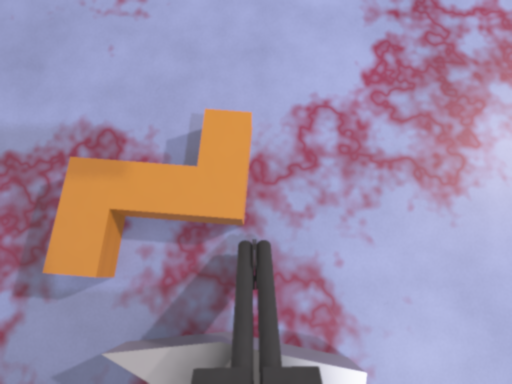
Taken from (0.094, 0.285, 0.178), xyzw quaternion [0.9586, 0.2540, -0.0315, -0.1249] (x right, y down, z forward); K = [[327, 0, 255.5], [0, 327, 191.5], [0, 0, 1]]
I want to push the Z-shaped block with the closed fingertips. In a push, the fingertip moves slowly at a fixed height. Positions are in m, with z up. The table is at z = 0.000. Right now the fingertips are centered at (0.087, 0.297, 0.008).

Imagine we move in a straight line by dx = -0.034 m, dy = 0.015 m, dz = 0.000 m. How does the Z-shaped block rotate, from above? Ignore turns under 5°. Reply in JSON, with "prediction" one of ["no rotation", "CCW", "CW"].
{"prediction": "CCW"}

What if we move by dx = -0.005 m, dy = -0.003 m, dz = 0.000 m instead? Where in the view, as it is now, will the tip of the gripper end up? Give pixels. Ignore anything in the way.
(243, 250)

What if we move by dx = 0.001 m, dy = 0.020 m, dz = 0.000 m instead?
(275, 217)
